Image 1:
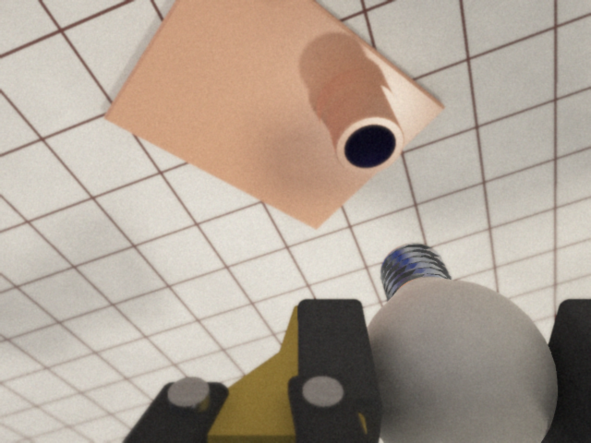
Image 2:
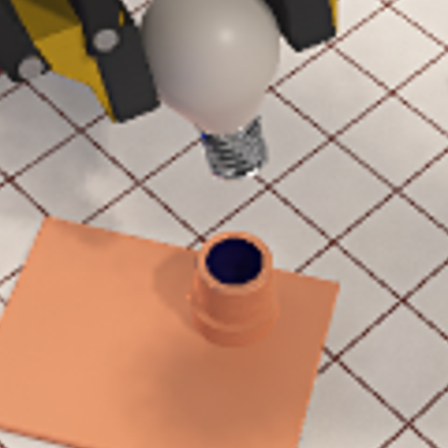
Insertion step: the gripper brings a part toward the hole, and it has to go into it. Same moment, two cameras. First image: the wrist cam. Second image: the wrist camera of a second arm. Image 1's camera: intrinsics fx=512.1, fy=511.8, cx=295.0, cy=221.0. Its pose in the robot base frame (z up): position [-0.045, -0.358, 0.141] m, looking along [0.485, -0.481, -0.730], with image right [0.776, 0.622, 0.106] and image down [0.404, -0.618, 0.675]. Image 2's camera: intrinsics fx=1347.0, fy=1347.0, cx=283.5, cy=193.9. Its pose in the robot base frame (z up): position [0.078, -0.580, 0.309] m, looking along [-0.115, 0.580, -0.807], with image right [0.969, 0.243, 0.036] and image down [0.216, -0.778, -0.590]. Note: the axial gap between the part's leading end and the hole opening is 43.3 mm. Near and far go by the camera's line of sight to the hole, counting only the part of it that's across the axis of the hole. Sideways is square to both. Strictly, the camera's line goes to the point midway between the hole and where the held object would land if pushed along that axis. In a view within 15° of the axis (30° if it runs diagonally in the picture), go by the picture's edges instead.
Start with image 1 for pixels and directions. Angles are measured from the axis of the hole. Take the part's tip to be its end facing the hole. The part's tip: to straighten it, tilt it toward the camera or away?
Toward, by 17°.
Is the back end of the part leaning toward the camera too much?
Yes
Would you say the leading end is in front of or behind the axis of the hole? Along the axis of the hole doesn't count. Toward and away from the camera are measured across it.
Behind
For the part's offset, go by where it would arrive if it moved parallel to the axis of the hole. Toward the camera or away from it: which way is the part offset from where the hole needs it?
Away
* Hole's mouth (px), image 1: (370, 147)
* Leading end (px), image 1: (411, 269)
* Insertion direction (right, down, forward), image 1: [-0.11, -0.68, 0.73]
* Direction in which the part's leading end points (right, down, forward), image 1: [0.00, -0.45, 0.89]
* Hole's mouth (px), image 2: (234, 261)
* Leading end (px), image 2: (238, 162)
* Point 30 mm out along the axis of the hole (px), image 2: (235, 190)
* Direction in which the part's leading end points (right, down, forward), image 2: [0.17, 0.74, 0.65]
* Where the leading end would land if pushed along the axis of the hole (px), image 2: (237, 267)
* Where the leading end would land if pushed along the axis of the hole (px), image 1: (368, 153)
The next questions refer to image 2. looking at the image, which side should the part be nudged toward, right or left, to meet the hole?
left
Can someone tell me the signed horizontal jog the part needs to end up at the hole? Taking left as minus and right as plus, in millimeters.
-0.7 mm
